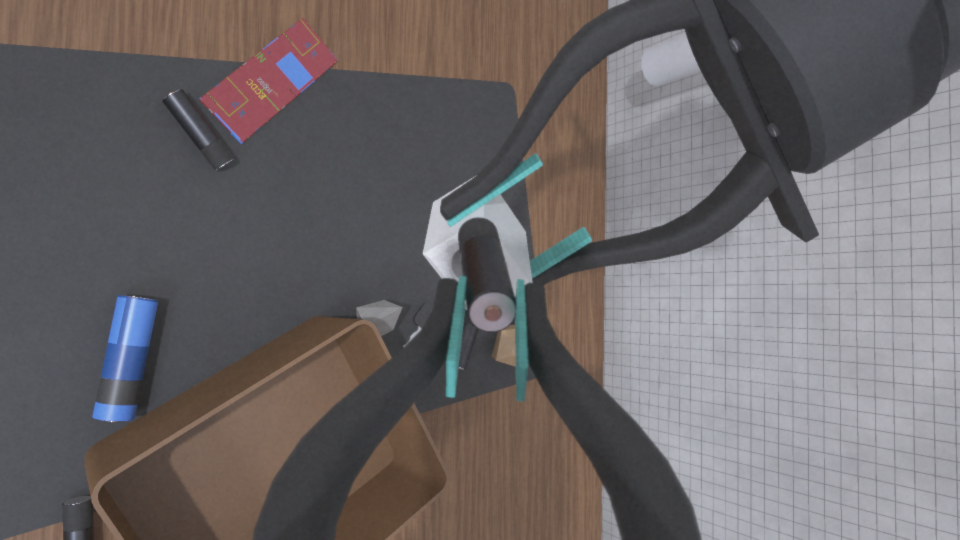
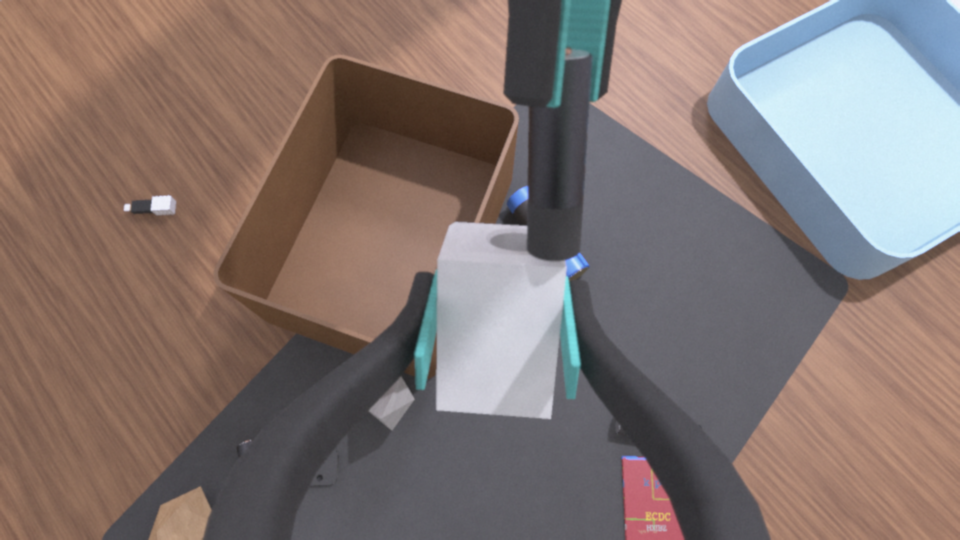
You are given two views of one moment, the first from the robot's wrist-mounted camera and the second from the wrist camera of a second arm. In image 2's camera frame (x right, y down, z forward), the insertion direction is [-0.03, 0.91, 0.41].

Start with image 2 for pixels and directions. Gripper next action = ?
Swing the gripped piece's back end 3° right and 5° to the far side, pivoting on its tip. Move the gripped piece 9.9 mm left and 8.2 mm to the far side. Then guide it straight in.
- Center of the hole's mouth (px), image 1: x=472, y=265
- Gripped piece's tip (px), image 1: x=477, y=235
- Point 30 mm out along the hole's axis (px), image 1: x=470, y=310
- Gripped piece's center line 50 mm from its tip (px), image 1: x=492, y=312
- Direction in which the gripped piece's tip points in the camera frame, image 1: [-0.08, -0.49, 0.87]
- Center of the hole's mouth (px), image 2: x=517, y=239
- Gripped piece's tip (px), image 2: x=553, y=250
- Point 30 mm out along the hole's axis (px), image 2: x=524, y=132
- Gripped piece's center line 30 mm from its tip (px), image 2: x=557, y=140
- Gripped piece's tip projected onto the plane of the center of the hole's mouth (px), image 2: x=553, y=252
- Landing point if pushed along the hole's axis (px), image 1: x=477, y=234
